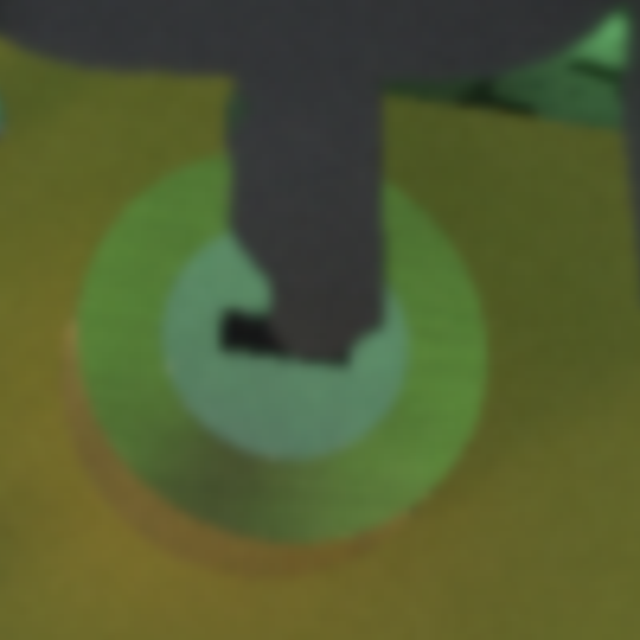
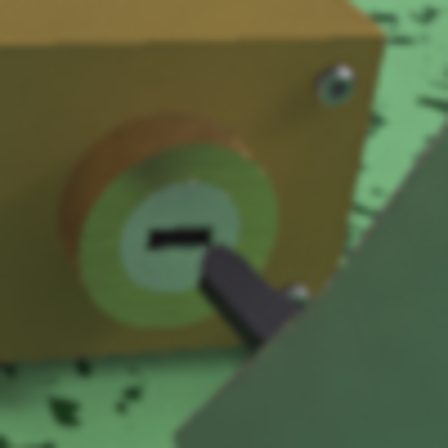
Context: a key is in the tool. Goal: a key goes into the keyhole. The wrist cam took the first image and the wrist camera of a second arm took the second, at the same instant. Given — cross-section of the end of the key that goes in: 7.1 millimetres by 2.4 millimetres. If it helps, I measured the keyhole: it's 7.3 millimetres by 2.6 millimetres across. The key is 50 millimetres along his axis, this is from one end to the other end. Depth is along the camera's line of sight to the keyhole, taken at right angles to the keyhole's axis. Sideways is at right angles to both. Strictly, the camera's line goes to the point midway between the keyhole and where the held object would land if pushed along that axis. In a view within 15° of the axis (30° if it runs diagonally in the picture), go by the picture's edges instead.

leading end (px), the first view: [315, 336]
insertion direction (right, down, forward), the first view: [-0.26, 0.45, 0.86]
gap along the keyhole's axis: 7.6 mm
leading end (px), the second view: [210, 254]
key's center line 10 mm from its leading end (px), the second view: [270, 319]
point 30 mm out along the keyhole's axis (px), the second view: [302, 409]
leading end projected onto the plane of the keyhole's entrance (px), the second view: [182, 215]
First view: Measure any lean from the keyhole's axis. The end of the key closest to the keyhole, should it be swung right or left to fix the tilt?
It should be swung left.
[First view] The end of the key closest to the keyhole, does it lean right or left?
It leans right.
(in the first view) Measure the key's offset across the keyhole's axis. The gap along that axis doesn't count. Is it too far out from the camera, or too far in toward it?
Too far in toward the camera, 2.4 mm.
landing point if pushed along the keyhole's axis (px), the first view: [285, 386]
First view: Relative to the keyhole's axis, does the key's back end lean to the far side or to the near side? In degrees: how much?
far side, 2.7°
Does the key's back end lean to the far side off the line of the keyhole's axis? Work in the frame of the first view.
yes
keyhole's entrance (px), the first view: [286, 337]
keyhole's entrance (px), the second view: [179, 237]
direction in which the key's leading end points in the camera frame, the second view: [-0.48, -0.52, 0.70]
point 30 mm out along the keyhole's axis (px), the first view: [427, 86]
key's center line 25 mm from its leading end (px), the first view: [291, 18]
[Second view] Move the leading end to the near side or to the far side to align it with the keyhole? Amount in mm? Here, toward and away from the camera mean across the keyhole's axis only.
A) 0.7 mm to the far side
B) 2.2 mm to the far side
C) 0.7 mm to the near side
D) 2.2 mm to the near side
B
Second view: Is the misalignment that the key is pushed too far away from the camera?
No
